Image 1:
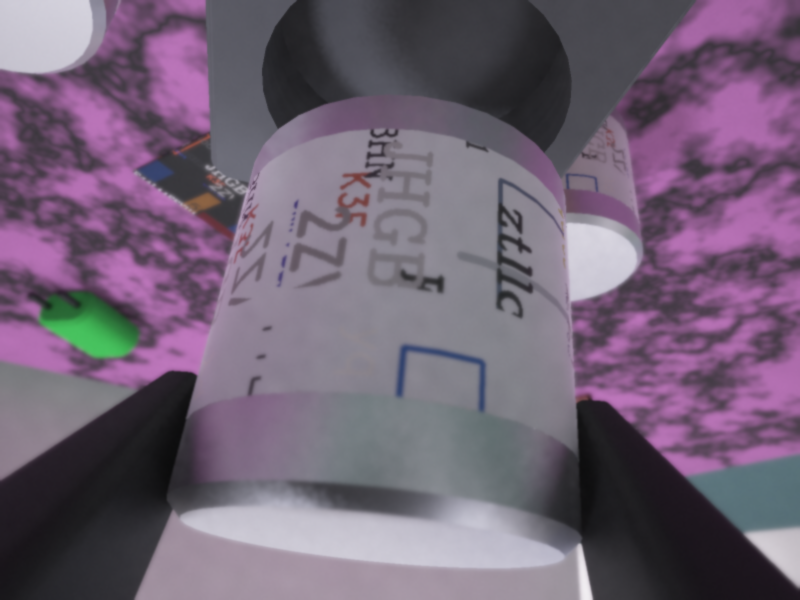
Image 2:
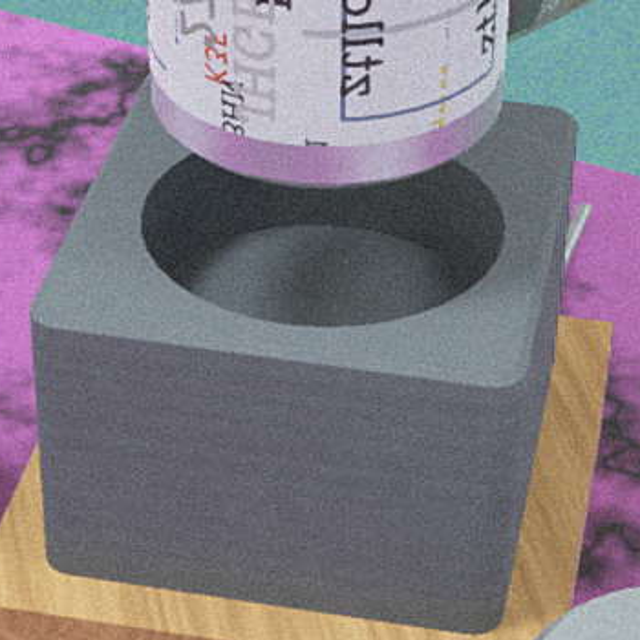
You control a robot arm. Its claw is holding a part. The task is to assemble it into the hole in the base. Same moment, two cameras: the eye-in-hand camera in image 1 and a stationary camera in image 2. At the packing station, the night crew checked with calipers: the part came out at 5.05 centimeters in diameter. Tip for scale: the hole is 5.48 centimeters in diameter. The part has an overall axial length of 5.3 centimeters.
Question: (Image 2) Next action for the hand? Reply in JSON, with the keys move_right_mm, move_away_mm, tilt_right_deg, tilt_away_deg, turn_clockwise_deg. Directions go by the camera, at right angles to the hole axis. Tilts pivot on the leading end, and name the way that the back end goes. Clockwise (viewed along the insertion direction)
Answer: {"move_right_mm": -0.1, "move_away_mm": 1.1, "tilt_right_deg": 1, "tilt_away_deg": 0, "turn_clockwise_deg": 0}
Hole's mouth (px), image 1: (414, 106)
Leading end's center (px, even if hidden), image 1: (407, 204)
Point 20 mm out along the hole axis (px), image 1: (407, 194)
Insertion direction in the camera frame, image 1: [0.07, -0.88, 0.48]
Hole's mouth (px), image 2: (322, 220)
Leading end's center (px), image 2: (327, 100)
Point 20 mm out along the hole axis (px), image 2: (326, 104)
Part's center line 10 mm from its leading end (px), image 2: (327, 39)
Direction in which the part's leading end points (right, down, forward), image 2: [-0.01, 0.78, 0.63]
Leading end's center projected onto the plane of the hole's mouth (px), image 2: (323, 224)
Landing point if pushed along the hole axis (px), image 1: (414, 110)
